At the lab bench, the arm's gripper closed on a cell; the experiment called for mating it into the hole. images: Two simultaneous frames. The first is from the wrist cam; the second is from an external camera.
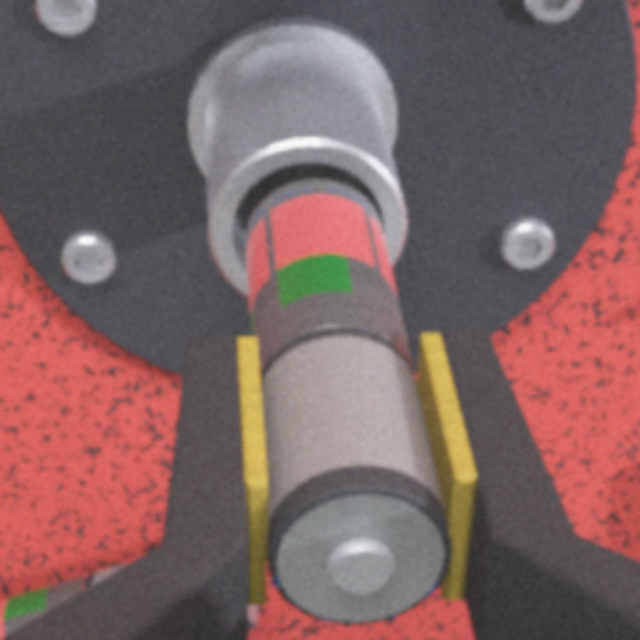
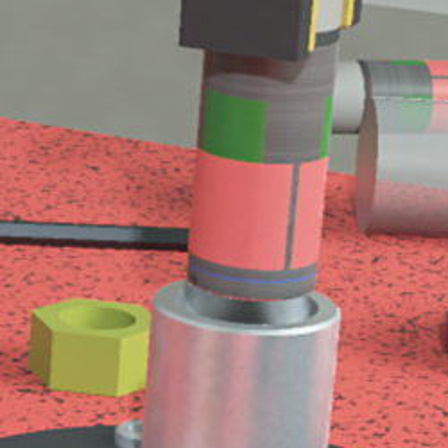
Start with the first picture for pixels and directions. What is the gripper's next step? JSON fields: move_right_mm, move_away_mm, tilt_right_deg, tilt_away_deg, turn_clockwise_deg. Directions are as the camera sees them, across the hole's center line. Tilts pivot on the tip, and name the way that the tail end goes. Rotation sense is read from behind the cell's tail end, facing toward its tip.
{"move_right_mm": -0.5, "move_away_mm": 0.3, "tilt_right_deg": 0, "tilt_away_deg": 0, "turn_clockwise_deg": 0}

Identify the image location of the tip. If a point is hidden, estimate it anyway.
(313, 238)

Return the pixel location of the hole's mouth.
(308, 231)

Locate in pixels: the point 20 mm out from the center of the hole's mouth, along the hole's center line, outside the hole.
(322, 335)

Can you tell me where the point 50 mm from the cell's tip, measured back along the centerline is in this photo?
(360, 561)

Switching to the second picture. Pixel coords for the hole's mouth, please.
(246, 302)

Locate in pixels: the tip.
(250, 283)

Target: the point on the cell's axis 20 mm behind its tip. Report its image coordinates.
(265, 105)

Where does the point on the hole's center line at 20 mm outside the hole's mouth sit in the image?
(261, 125)

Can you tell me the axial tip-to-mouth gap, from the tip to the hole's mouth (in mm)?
2.3 mm

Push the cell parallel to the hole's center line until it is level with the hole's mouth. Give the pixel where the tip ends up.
(248, 303)

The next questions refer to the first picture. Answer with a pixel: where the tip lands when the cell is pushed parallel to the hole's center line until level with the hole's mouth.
(311, 228)
